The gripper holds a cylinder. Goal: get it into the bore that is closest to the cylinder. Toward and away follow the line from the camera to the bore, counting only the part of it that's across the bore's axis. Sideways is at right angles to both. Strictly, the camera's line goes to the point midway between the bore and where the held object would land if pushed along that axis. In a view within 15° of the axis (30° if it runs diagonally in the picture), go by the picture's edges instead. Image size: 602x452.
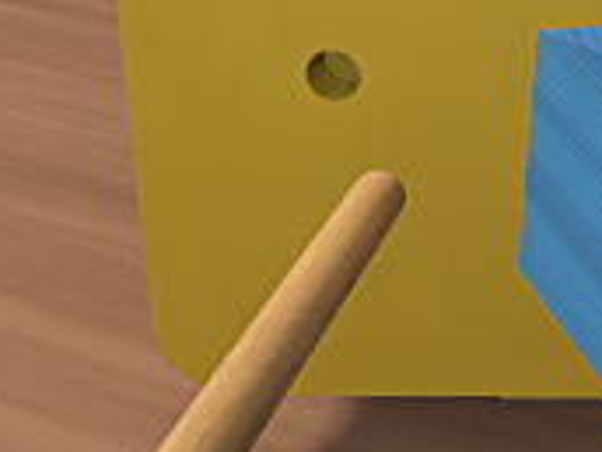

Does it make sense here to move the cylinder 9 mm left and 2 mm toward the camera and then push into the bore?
No. Tilt the cylinder's tail end 8° away from the camera, pivoting on its leading end. Then make that move, and slide it straight in.
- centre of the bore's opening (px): x=333, y=75
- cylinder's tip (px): x=378, y=196
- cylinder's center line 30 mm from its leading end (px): x=241, y=396
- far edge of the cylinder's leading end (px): x=362, y=217
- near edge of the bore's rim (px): x=348, y=55
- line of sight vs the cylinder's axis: 25°
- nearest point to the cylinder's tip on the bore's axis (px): x=300, y=113
